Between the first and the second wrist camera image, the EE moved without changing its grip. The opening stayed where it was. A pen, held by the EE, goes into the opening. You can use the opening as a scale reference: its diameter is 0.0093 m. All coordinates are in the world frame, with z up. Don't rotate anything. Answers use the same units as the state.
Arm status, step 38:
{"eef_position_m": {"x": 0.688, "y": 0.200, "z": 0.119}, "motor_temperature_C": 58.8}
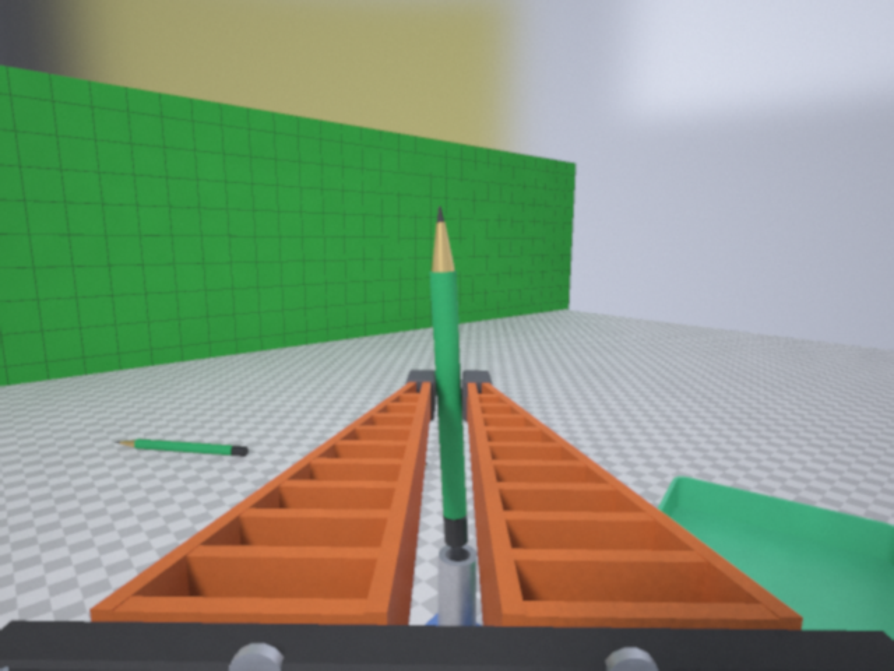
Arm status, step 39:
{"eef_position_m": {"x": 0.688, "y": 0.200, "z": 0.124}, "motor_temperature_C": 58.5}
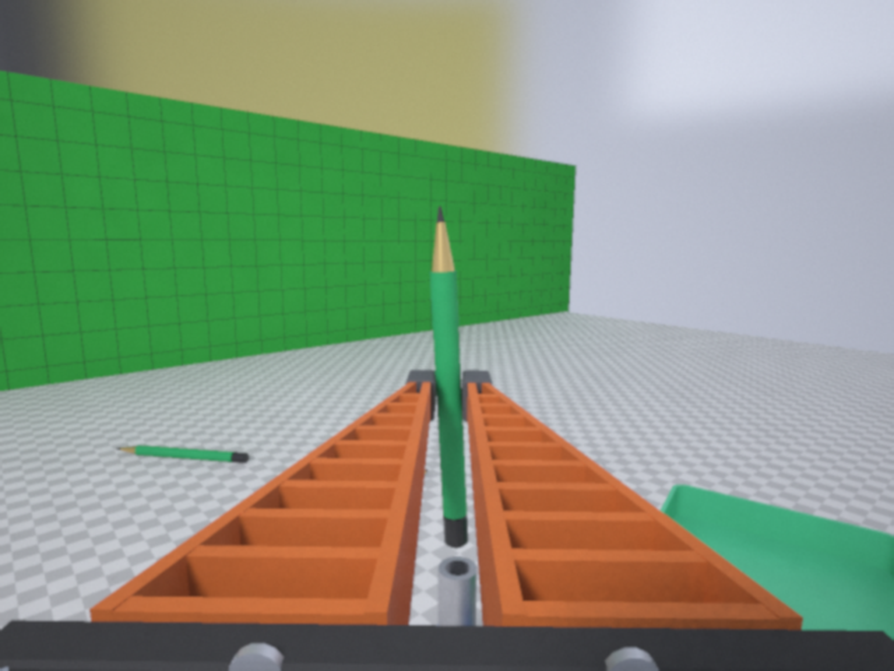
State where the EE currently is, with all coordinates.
{"x": 0.688, "y": 0.200, "z": 0.124}
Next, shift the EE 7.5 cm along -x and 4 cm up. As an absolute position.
{"x": 0.613, "y": 0.200, "z": 0.164}
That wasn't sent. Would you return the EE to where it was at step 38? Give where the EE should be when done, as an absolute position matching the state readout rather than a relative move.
{"x": 0.688, "y": 0.200, "z": 0.119}
